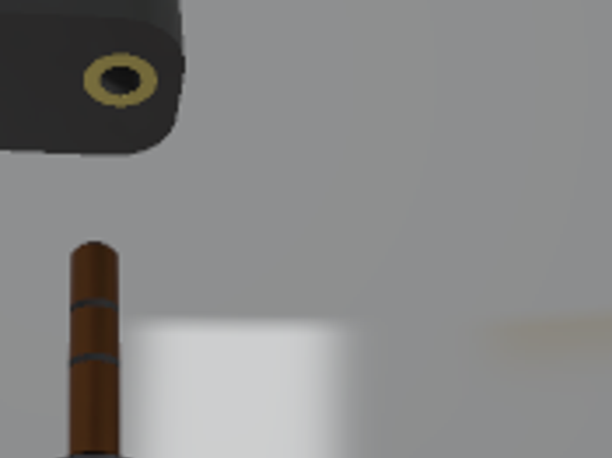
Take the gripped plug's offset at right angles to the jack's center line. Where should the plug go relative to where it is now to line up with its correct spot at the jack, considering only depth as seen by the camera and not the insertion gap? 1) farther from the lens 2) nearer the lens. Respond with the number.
1

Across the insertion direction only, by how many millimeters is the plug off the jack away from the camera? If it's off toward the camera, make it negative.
-2 mm

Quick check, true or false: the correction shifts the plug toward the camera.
False

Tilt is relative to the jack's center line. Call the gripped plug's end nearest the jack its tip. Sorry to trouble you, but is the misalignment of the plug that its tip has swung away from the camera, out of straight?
No

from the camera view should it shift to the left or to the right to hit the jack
to the right

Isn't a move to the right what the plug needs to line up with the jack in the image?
Yes

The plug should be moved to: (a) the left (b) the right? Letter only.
b
